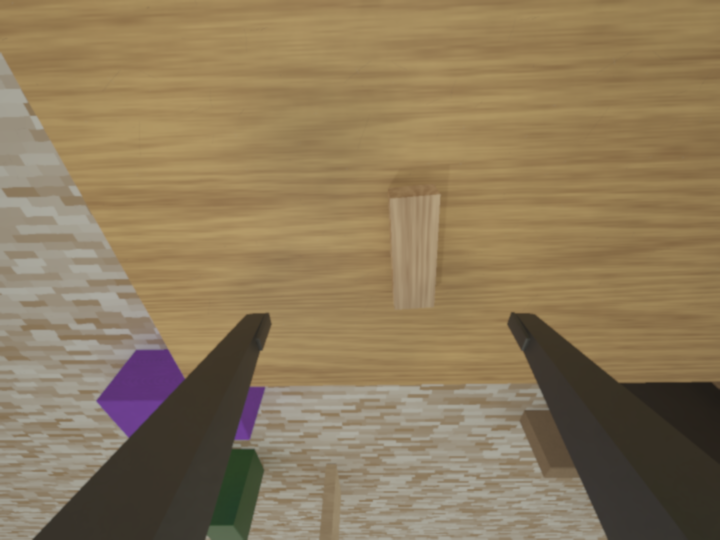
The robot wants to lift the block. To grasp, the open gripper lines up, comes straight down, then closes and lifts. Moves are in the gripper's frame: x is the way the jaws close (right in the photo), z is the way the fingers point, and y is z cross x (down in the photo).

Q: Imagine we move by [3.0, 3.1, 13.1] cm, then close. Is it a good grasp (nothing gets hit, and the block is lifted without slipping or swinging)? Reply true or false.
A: true
